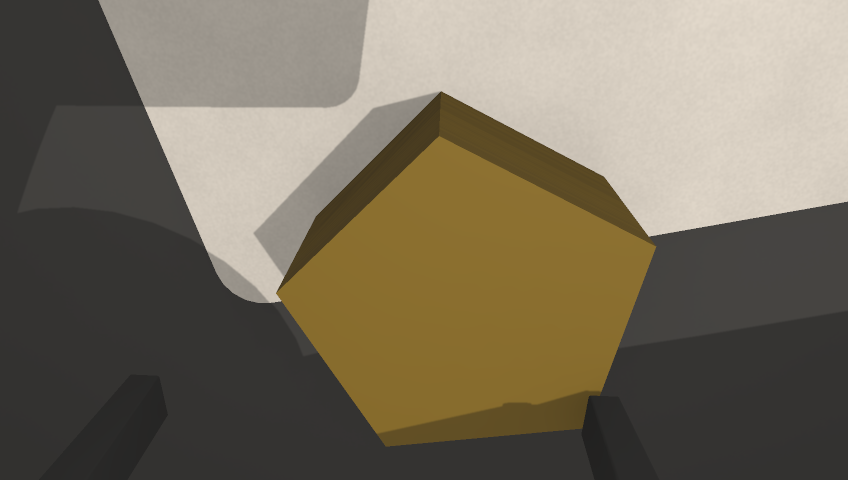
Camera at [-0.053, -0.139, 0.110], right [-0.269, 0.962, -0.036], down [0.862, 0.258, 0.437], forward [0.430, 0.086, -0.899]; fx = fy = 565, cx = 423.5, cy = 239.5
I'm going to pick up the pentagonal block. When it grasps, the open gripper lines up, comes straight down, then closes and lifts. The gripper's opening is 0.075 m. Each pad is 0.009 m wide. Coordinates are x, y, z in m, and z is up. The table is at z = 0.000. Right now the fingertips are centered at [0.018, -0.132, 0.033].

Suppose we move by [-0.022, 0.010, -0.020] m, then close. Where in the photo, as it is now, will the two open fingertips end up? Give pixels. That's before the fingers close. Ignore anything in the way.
[268, 256] and [654, 271]

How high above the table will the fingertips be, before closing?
0.013 m

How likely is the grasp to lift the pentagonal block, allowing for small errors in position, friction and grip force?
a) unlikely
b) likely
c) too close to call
b
